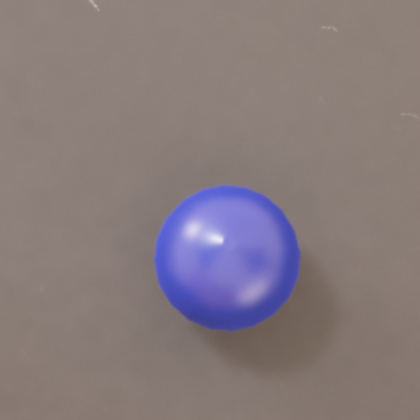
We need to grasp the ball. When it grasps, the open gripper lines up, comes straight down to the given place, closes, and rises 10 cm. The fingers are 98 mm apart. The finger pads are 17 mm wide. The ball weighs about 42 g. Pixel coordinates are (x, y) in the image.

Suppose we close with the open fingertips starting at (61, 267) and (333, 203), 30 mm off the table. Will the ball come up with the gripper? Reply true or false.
true
